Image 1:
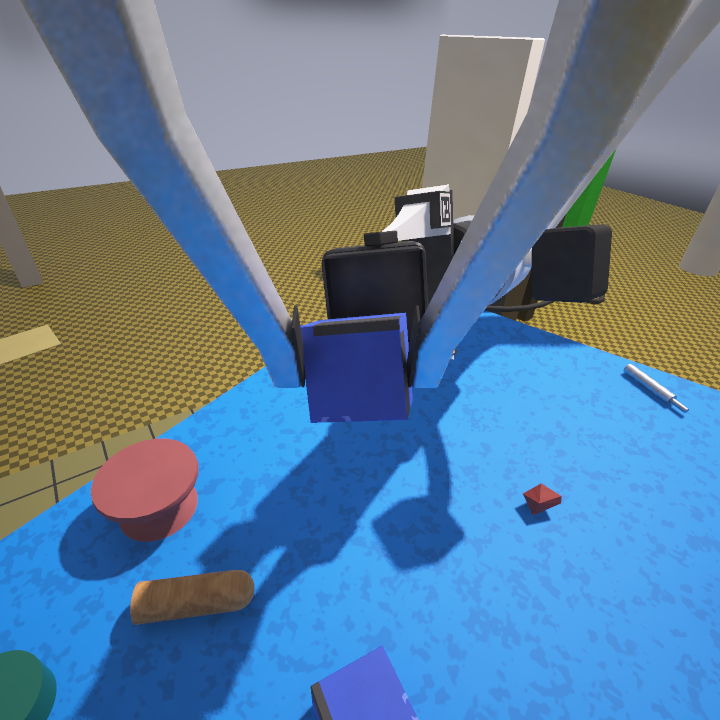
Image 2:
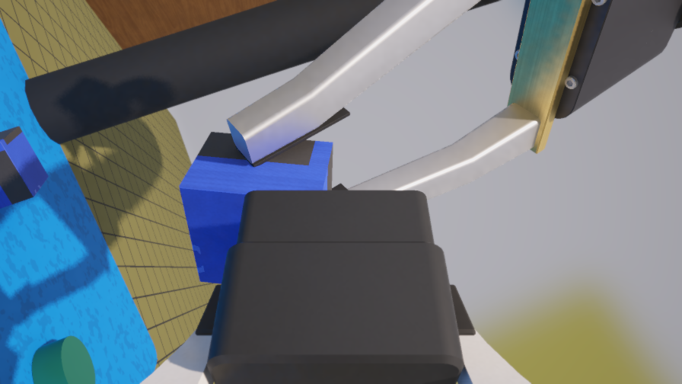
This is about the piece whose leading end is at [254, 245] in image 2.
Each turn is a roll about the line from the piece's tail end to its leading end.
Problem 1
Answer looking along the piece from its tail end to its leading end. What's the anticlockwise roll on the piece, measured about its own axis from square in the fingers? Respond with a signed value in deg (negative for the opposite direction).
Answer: +6
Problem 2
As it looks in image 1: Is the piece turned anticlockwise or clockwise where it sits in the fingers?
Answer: Anticlockwise
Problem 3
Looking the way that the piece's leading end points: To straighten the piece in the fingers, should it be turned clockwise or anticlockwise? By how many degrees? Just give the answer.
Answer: Clockwise, 6°
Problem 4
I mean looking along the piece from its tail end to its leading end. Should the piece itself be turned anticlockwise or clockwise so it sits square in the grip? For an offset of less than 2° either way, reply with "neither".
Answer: Clockwise
